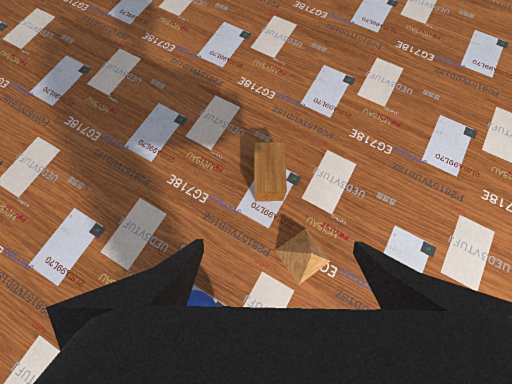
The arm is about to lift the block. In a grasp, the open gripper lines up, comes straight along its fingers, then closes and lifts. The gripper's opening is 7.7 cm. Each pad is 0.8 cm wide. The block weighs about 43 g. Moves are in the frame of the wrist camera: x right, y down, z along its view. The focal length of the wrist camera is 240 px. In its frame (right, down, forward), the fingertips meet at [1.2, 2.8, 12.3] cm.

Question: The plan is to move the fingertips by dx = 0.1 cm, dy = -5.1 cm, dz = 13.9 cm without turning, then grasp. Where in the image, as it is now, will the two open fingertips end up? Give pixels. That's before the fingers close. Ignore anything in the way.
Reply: [232, 170] and [303, 171]

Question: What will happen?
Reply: It's held firmly, and lifts cleanly.
